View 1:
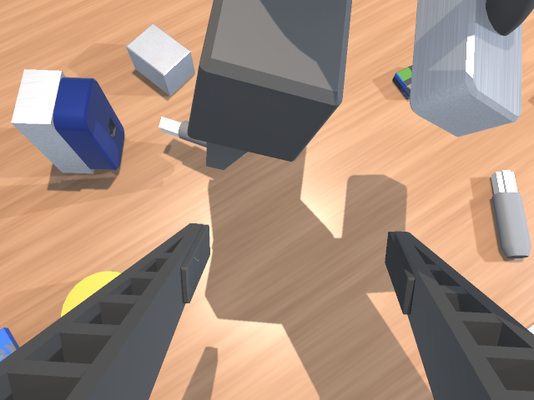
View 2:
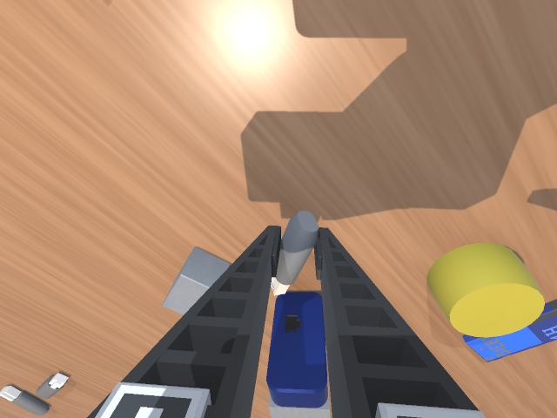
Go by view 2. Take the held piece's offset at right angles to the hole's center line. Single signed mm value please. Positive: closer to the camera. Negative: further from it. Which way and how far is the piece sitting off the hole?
-3.7

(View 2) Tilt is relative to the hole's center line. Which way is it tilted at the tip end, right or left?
left

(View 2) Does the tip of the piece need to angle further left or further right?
Further right

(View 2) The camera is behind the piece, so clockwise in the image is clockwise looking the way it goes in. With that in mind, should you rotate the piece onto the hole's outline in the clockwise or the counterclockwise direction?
Rotate it in the clockwise direction.

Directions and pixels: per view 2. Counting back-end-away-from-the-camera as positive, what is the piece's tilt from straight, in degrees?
-15 degrees

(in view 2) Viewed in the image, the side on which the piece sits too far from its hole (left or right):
Left
